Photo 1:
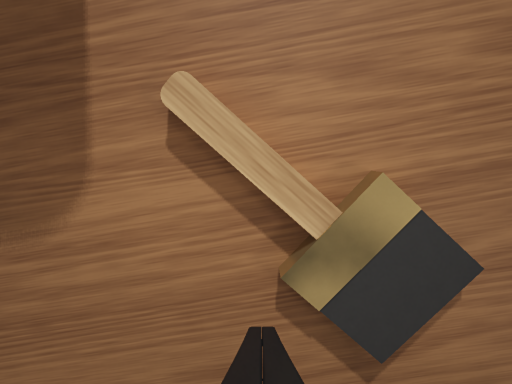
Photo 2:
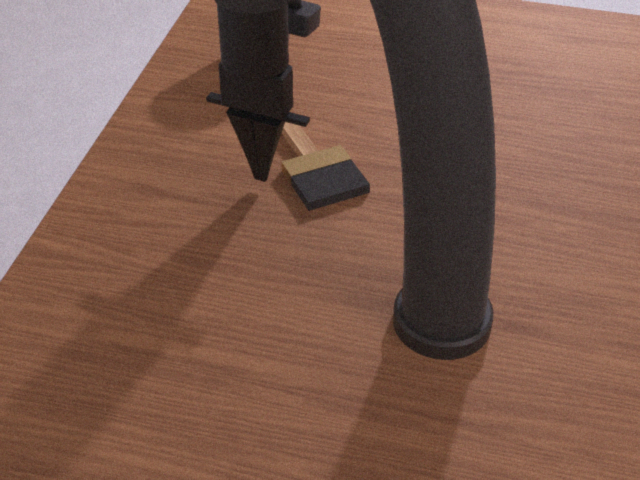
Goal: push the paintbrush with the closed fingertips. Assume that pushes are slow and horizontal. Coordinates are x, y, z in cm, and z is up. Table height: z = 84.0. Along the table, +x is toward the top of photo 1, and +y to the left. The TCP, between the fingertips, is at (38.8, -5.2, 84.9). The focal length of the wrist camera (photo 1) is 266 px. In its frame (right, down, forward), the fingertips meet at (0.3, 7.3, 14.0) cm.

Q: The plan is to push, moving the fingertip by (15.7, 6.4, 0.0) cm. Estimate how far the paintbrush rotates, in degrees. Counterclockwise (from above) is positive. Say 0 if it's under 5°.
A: 0

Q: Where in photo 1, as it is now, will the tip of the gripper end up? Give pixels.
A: (120, 6)
